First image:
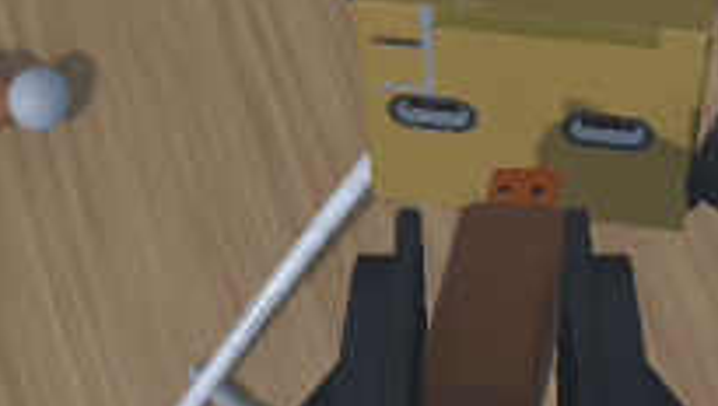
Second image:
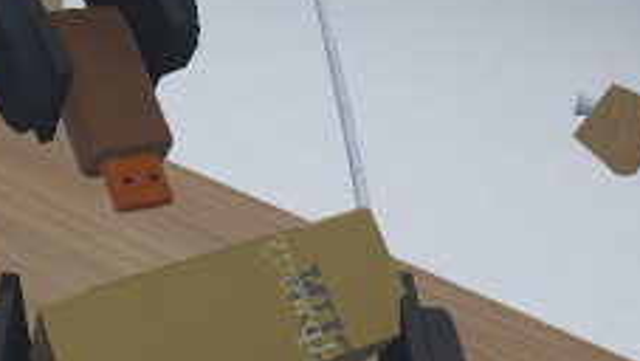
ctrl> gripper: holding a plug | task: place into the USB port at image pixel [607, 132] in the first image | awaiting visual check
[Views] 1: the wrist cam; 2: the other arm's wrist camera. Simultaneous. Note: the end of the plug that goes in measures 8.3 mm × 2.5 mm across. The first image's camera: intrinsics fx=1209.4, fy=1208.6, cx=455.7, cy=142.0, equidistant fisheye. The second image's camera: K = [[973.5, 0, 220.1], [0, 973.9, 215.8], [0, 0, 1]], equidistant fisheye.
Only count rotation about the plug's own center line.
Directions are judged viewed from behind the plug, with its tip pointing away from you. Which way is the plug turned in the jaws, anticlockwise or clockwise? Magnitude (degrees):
anticlockwise, 11.6°
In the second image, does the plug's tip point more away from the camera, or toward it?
toward
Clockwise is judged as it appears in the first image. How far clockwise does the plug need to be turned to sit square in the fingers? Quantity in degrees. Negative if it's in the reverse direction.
+11.6
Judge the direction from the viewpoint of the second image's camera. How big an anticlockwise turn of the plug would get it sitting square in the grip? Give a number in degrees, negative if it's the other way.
+11.6
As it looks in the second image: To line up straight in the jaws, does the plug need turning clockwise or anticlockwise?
anticlockwise
